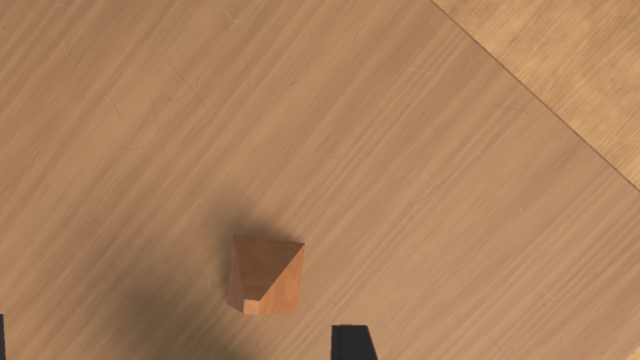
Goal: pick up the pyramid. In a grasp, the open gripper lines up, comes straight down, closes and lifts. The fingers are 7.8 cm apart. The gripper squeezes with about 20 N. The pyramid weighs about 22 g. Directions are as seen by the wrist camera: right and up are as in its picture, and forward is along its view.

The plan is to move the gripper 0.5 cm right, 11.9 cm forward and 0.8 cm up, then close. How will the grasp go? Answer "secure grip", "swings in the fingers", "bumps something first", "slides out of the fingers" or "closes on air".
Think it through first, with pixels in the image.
Open fingertips: (187, 243) and (333, 248)
Their height above the table: 2.8 cm
Way in: clear.
Between the pads: nothing. They close 0.3 cm to the side of it.
Answer: closes on air
